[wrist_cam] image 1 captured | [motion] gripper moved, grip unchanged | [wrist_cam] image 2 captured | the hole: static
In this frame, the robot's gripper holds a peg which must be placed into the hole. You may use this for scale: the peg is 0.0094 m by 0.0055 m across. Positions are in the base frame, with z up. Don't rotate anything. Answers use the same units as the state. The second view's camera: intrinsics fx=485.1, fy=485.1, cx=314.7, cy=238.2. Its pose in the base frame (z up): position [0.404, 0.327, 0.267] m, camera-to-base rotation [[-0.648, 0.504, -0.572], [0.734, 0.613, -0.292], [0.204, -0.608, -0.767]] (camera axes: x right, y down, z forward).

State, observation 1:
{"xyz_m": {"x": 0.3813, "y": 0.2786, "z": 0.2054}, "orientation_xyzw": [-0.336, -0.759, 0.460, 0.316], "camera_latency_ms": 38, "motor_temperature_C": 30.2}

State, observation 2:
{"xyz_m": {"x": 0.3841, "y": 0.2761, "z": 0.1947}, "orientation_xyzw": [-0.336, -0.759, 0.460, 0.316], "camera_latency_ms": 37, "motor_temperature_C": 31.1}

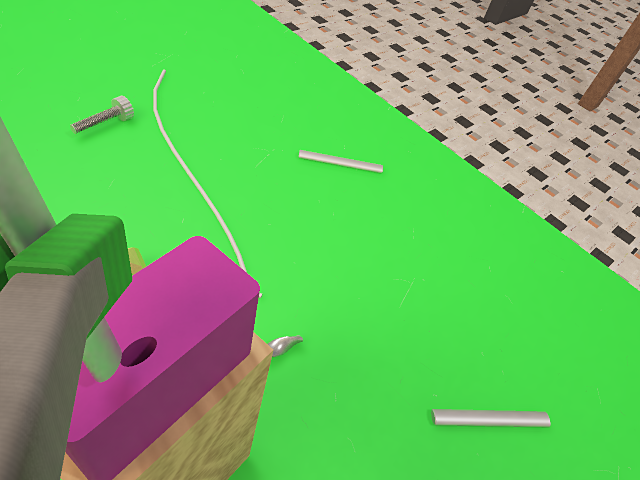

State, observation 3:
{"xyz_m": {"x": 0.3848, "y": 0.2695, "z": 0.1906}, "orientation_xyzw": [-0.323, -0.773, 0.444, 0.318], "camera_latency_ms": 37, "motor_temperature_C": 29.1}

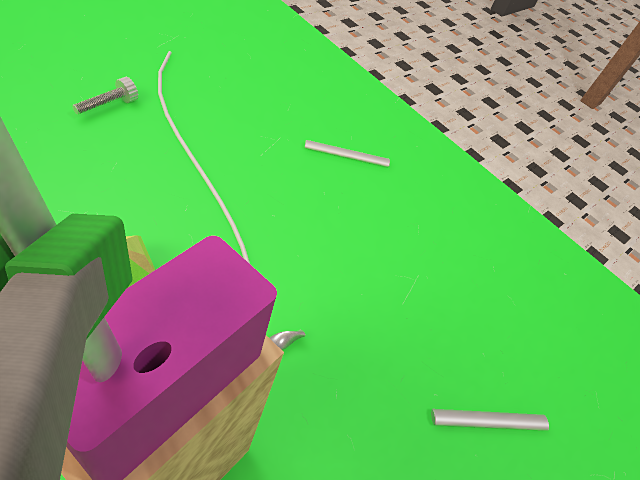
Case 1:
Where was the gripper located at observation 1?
{"x": 0.3813, "y": 0.2786, "z": 0.2054}

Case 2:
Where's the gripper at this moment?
{"x": 0.3848, "y": 0.2695, "z": 0.1906}

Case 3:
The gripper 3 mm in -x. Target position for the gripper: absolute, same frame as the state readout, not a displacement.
{"x": 0.3818, "y": 0.2695, "z": 0.1906}
